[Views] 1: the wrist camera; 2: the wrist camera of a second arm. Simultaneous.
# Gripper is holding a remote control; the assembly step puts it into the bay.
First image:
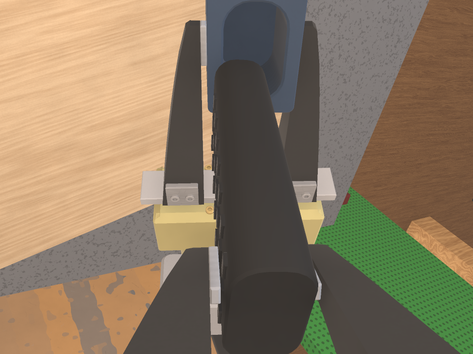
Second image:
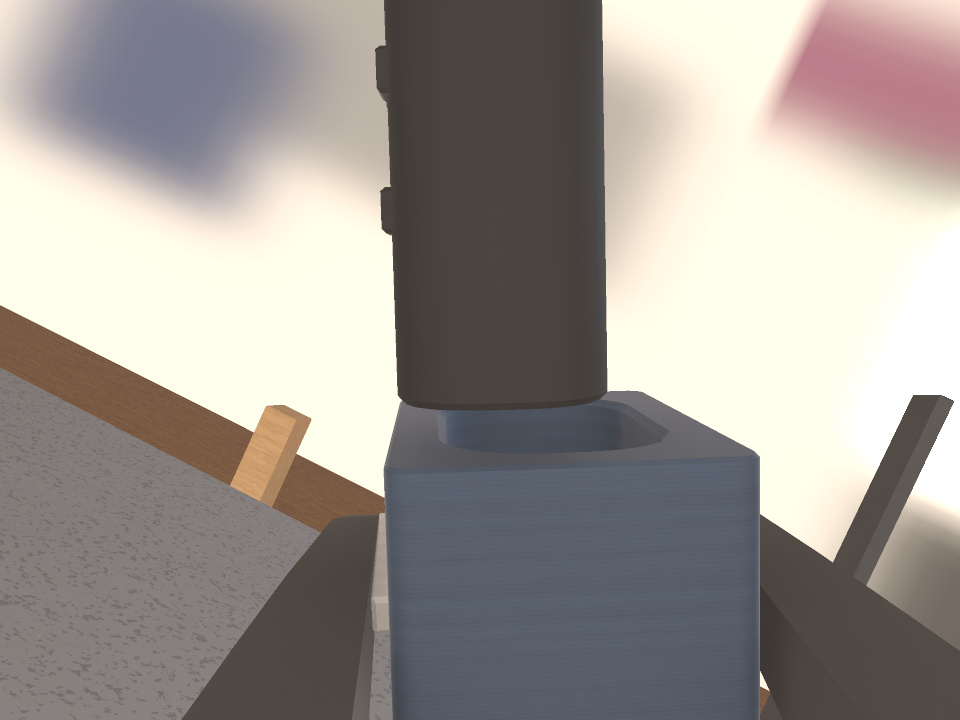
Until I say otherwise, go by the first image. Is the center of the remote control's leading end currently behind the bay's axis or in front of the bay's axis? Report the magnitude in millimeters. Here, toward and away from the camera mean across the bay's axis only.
14.3 mm behind

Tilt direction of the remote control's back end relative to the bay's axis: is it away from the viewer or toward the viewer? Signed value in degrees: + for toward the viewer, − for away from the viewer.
0

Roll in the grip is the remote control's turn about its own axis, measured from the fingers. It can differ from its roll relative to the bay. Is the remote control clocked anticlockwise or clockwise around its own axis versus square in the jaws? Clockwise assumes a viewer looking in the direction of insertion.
clockwise

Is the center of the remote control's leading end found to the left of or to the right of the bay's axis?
left

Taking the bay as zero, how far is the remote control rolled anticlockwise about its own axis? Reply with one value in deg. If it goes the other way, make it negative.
-3

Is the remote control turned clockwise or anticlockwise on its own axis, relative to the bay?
clockwise

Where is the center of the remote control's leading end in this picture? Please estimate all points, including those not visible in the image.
(237, 100)

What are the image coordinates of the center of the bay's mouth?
(254, 55)

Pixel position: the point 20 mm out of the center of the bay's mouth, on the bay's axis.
(259, 79)

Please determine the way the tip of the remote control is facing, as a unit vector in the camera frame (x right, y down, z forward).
[-0.07, -0.63, 0.77]

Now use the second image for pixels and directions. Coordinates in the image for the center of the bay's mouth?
(543, 420)

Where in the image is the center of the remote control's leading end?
(500, 386)

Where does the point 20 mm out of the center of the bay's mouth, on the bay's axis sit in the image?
(539, 251)

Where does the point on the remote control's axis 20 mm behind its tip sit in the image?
(495, 185)

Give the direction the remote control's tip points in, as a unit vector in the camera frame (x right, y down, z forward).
[0.03, 1.00, 0.09]

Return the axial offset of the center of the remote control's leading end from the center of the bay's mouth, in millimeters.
6.1

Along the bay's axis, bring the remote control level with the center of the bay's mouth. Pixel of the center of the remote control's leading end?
(501, 446)

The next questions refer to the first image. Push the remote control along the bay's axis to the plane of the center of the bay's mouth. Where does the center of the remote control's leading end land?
(236, 92)

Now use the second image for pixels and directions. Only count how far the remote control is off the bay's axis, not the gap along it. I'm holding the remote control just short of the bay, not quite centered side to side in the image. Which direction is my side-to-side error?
Leftward.
